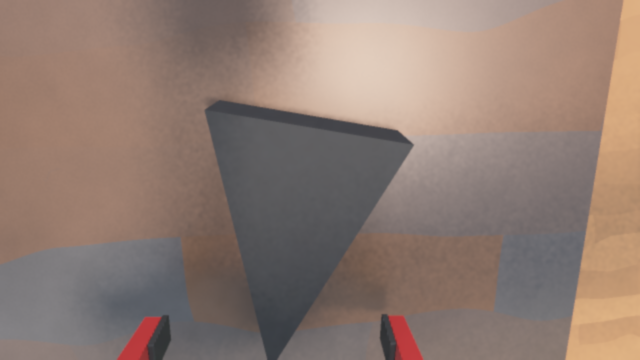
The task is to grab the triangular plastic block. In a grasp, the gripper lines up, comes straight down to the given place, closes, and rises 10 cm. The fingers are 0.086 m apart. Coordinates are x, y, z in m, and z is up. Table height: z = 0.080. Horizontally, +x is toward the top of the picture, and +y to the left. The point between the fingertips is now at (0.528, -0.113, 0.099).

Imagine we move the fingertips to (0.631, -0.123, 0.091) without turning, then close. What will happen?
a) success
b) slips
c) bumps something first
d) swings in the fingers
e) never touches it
e
